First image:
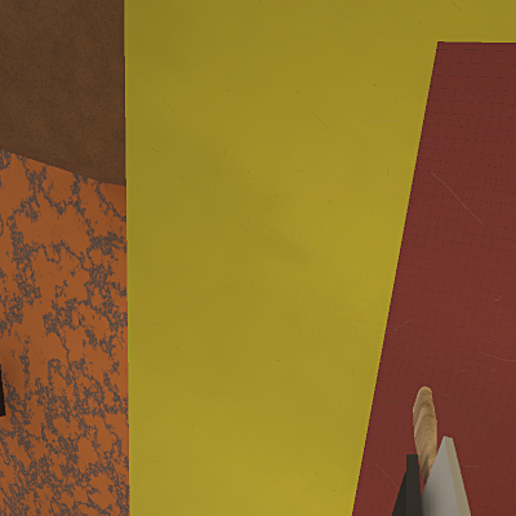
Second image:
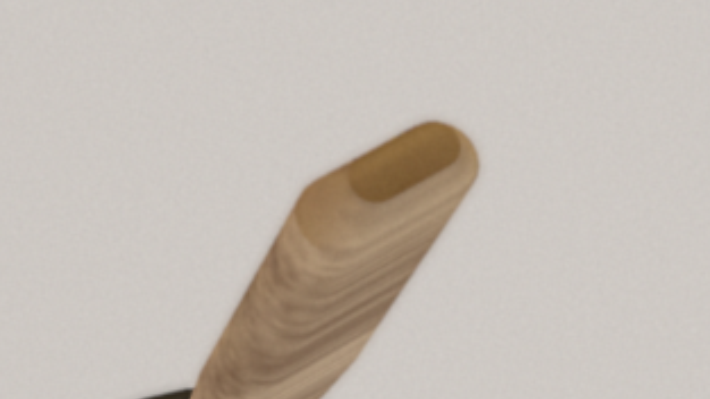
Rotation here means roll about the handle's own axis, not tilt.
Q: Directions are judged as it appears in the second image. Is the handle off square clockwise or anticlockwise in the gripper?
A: anticlockwise
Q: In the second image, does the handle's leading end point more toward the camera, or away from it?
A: toward
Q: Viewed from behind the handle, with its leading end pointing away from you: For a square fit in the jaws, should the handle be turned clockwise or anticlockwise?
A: anticlockwise
